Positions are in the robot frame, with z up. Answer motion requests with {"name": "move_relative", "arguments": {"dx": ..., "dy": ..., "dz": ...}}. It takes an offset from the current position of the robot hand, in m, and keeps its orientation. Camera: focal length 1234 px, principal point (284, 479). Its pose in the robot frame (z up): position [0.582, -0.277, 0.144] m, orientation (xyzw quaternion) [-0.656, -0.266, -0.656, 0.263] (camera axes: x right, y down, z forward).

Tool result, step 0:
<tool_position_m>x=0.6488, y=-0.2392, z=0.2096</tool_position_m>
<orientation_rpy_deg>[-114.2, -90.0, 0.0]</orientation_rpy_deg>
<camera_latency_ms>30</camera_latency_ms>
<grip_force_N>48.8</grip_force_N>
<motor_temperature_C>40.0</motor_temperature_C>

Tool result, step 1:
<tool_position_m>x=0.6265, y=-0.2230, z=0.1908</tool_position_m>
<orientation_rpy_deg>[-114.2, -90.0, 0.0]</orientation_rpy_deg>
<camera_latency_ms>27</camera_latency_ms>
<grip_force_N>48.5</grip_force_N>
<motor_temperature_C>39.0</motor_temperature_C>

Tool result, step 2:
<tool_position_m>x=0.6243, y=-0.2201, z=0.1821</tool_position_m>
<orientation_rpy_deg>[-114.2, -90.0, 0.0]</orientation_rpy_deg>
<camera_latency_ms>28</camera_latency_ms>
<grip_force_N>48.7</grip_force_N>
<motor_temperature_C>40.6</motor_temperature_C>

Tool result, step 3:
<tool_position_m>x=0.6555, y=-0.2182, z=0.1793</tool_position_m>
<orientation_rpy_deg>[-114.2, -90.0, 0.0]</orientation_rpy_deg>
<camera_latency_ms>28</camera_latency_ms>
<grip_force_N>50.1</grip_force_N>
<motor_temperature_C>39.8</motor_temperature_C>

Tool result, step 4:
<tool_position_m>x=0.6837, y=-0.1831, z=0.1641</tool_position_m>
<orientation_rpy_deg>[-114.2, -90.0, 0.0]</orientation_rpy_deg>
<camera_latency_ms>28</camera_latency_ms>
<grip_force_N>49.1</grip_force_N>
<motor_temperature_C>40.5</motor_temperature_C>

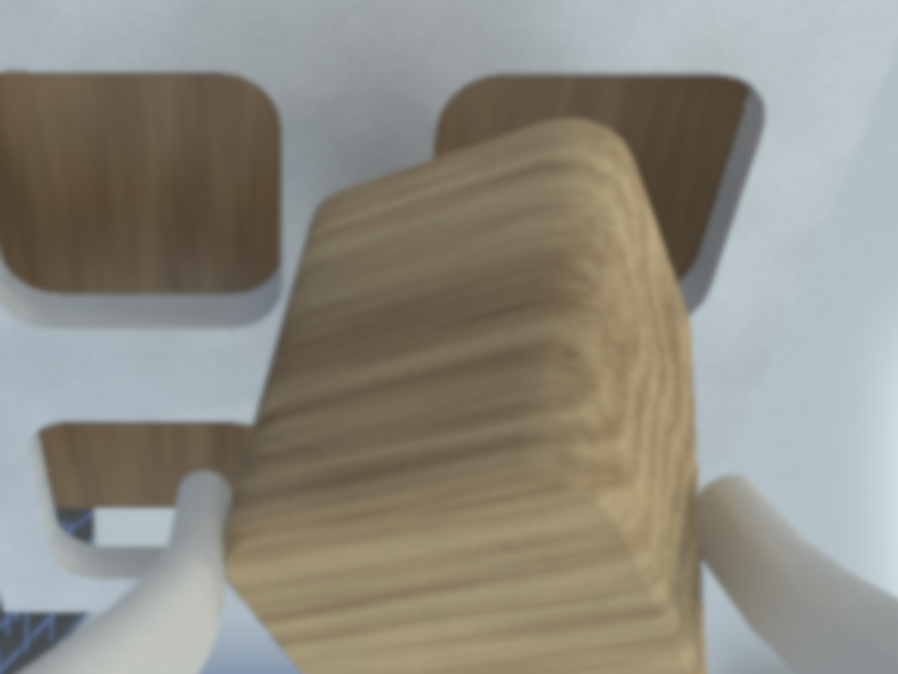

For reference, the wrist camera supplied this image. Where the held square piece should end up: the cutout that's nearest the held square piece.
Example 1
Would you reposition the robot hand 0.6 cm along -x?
{"name": "move_relative", "arguments": {"dx": -0.0060, "dy": 0.0000, "dz": 0.0000}}

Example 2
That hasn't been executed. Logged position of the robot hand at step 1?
x=0.6265, y=-0.2230, z=0.1908
